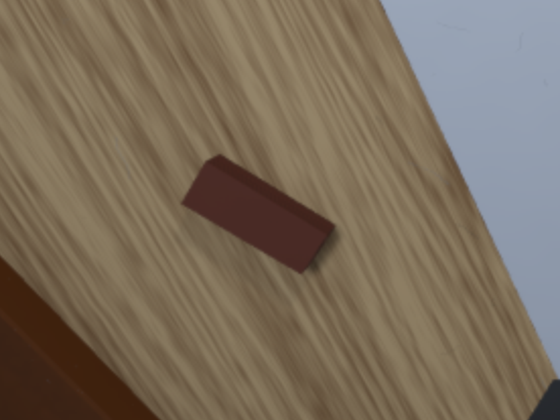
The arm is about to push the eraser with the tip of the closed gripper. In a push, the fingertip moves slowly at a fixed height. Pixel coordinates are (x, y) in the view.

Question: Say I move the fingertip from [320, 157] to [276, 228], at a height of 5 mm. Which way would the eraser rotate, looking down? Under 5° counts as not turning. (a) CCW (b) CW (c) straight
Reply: b
